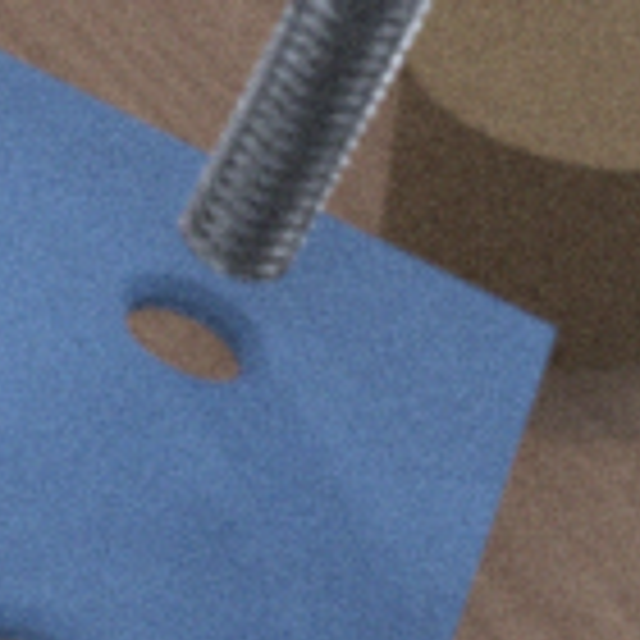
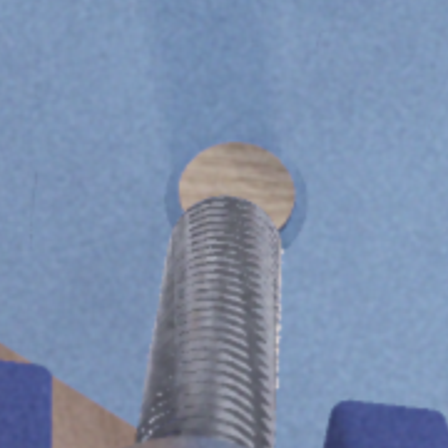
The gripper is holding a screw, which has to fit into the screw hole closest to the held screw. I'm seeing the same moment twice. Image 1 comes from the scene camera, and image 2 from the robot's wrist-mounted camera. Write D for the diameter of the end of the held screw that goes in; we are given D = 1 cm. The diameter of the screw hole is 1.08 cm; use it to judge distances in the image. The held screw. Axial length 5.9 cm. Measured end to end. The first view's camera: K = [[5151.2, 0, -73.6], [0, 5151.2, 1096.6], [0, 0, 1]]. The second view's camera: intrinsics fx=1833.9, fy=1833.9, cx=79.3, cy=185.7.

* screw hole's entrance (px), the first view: (192,327)
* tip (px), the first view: (232,247)
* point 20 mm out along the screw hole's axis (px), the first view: (291,136)
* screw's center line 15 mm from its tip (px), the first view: (307,102)
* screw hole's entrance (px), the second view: (235,201)
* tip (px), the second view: (225,245)
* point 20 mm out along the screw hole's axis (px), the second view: (225,293)
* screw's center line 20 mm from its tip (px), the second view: (215,345)
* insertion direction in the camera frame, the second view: [0.12, -0.37, 0.92]
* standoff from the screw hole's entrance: 7.8 mm
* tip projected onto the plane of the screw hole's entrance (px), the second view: (229,211)
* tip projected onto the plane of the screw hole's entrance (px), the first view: (194,320)
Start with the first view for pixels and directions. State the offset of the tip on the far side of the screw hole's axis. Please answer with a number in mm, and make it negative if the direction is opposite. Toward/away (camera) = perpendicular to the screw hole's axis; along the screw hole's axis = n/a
1.1
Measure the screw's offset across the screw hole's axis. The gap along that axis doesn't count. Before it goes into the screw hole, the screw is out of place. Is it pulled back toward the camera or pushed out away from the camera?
Pushed out
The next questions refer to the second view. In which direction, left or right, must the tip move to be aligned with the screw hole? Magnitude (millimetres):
0.5 mm right
